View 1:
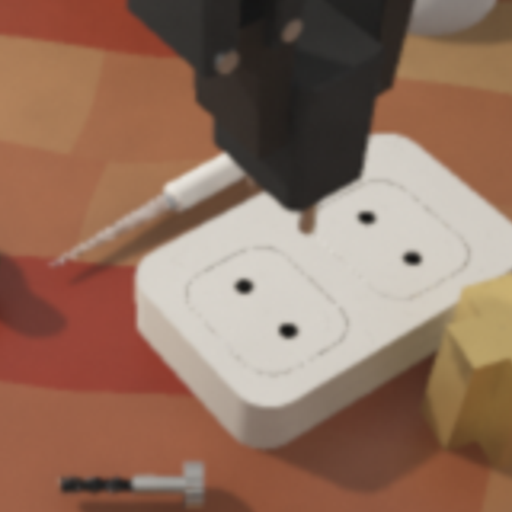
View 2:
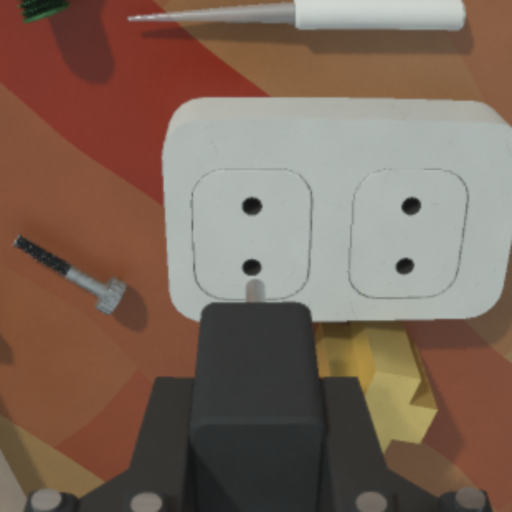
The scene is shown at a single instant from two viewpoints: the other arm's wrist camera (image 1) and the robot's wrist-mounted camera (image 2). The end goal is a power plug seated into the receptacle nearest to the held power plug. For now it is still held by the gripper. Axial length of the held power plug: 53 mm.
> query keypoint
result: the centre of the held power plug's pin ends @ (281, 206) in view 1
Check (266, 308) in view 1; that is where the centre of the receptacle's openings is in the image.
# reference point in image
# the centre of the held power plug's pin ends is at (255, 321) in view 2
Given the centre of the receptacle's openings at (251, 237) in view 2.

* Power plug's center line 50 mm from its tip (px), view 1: (299, 41)
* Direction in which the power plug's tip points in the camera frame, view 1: [0.05, 0.58, 0.81]
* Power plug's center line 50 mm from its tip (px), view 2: (257, 476)
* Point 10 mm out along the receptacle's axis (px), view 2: (252, 254)
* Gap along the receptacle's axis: 40 mm
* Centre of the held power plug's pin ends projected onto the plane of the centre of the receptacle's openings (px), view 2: (252, 240)
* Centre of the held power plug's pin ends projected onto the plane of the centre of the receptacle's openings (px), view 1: (268, 310)

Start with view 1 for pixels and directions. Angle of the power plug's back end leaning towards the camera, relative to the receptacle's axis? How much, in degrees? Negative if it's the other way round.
1

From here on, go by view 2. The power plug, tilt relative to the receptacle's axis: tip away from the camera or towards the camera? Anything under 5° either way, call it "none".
none
